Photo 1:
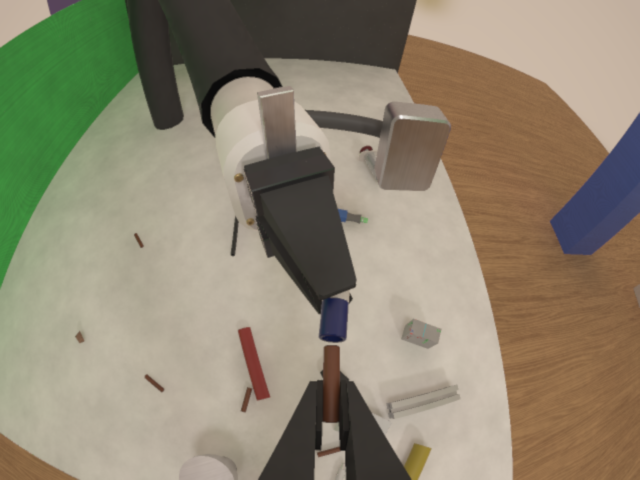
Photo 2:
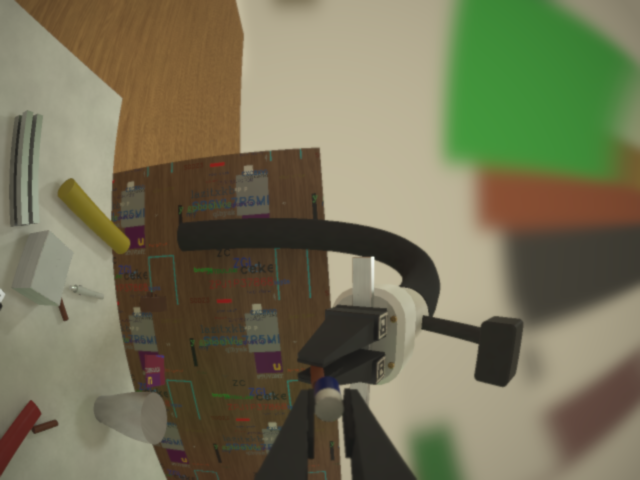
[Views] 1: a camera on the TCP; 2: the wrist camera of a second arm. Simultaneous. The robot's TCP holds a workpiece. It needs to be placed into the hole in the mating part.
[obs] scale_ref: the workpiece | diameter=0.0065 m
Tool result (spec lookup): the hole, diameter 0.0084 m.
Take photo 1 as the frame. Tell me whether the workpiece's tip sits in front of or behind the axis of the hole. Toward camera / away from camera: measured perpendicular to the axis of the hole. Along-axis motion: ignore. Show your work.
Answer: Photo 1: tip at (331, 346), hole at (332, 339)
Photo 2: tip at (318, 385), hole at (326, 387)
Let g be the gap along the axis, d the offset away from photo 1's camera, and s the offset to the right in photo 1
s ≈ 0.0 mm
In photo 1 it looks 3.0 mm out along the axis: 0.96 g + 0.29 d = 3.0
In photo 2 it looks -3.7 mm across the axis (right is positive): -0.99 d + 0.13 s = -3.7
Solving: g = 2.0 mm, d = 3.7 mm
Final answer: Behind
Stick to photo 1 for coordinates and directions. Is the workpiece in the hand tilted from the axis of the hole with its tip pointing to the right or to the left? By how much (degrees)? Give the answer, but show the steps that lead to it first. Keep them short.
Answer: Tip at (331, 346)
30 mm back along its center line: (330, 421)
If it were straight, that would be at (324, 420)
The difference has a component of 6.1 px to the right
At about 2.7 px/mm, that's 6.1 / 2.7 = 2.3 mm
Its rear end leans asin(2.3 / 30) = 4° that way, so its tip points to the left
Final answer: 4 degrees left
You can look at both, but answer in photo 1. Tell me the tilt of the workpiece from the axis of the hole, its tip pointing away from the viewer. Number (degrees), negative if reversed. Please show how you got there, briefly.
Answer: If it were straight, the workpiece would be seen about 75° from end-on
It's seen about 77° from end-on
Its rear end leans 77 - 75 = 2° away from the viewer, so its tip points toward the viewer
Final answer: -2
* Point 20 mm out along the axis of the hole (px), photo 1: (327, 389)
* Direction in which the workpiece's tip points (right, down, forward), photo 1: [0.02, -0.84, 0.54]
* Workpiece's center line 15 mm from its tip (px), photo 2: (317, 373)
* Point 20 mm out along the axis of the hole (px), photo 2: (325, 373)
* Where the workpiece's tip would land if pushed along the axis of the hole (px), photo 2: (318, 387)
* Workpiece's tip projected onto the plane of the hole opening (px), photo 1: (332, 341)
